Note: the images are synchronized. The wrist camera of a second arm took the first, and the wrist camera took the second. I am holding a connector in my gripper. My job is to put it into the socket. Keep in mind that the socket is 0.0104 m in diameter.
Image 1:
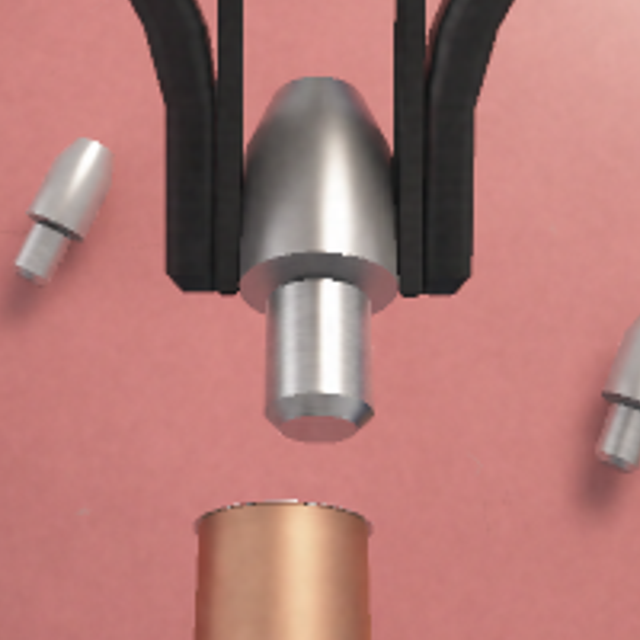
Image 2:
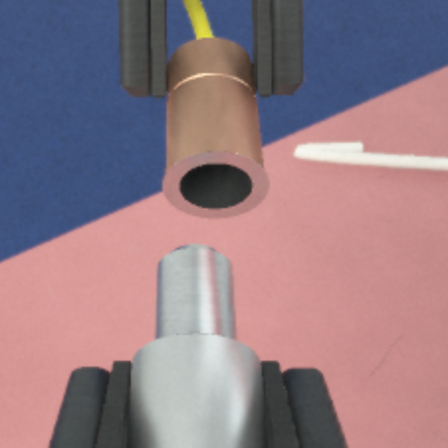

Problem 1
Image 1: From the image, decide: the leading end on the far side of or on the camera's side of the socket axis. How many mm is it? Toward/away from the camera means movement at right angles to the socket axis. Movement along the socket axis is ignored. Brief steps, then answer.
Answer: Image 1: leading end at (318, 429), socket at (283, 529)
Image 2: leading end at (194, 259), socket at (215, 186)
Let g be the gap along the axis, d the offset away from image 1's camera, and s the offset to the right in image 1
s ≈ 3.1 mm
In image 1 it looks 8.6 mm out along the axis: 0.96 g - 0.28 d = 8.6
In image 2 it looks 9.2 mm out along the axis: 0.8 g + 0.6 d - 0.03 s = 9.2
Solving: g = 9.7 mm, d = 2.6 mm
Answer: far side, 2.6 mm
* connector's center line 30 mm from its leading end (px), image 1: (317, 151)
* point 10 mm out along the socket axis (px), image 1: (283, 415)
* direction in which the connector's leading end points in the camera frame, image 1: [-0.02, 0.82, -0.57]
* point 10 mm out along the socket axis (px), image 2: (218, 249)
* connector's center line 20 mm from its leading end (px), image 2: (196, 420)
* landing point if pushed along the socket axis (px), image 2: (193, 197)
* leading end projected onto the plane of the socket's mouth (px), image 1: (319, 539)

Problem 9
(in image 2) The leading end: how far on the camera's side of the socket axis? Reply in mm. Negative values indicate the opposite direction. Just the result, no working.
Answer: -2.5
